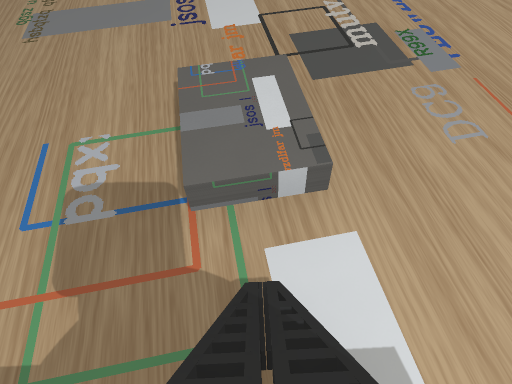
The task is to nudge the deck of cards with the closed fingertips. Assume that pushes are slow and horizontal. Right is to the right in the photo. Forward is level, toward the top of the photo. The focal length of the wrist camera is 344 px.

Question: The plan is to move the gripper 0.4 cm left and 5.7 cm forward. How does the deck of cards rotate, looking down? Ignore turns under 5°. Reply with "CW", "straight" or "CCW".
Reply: straight

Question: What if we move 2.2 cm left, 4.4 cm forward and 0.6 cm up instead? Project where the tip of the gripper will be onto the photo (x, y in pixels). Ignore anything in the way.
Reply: (209, 185)
